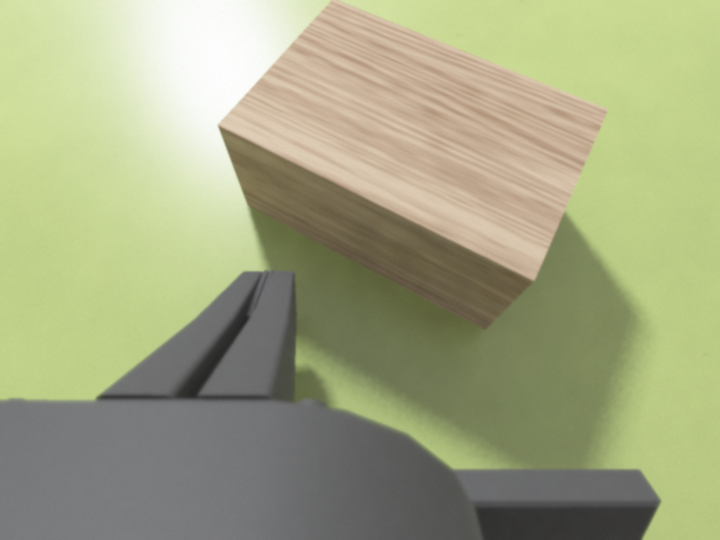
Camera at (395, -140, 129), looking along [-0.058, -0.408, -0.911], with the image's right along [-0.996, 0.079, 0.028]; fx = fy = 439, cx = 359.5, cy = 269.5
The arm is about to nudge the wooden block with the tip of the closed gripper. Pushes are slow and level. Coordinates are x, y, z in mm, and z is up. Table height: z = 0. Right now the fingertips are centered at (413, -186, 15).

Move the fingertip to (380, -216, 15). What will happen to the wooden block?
It slides along with almost no turn.

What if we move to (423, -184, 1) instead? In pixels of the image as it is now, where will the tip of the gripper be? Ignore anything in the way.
(244, 317)

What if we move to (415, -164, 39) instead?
(245, 347)

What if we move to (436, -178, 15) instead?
(184, 324)

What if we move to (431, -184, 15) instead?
(203, 302)

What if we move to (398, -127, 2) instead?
(340, 523)
